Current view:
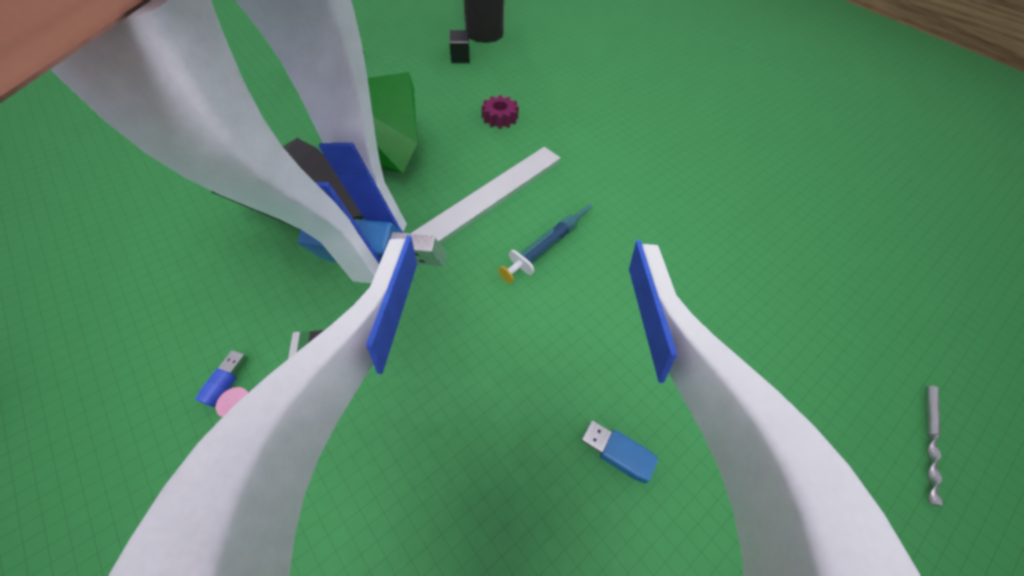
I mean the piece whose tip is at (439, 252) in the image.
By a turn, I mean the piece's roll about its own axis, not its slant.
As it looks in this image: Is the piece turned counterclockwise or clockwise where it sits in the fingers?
counterclockwise
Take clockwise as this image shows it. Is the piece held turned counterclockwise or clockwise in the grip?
counterclockwise
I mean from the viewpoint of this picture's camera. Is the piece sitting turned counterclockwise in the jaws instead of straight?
yes
